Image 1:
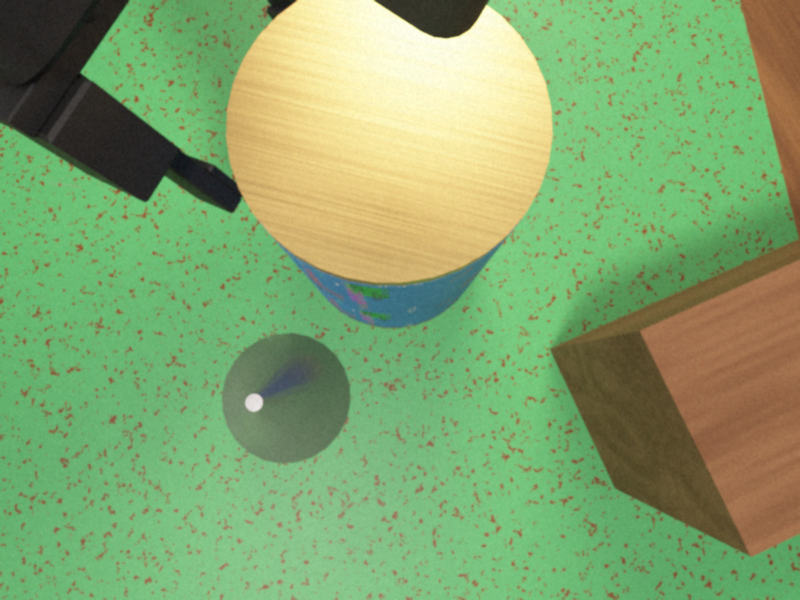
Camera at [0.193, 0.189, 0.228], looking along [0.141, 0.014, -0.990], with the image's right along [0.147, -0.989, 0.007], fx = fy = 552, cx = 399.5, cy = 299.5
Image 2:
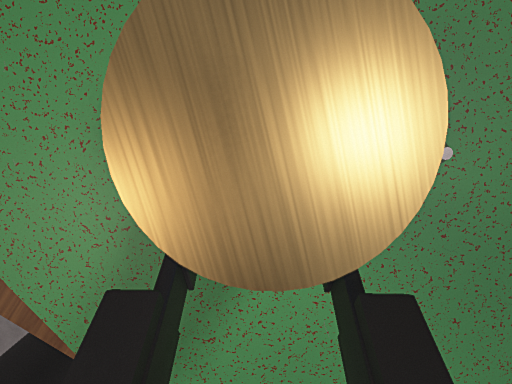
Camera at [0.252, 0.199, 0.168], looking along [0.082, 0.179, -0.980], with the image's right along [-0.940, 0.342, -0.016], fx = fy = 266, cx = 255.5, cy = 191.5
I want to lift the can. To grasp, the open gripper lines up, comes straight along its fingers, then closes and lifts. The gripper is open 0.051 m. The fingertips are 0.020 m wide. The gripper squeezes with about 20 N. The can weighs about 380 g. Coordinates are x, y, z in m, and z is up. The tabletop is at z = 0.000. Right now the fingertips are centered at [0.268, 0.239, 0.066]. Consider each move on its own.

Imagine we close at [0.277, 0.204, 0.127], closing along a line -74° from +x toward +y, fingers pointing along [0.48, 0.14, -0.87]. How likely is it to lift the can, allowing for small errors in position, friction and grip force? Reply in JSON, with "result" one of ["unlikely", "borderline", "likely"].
{"result": "unlikely"}

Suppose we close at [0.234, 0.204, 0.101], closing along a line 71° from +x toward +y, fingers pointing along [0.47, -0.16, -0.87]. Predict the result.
A finger hits the can on the way in.
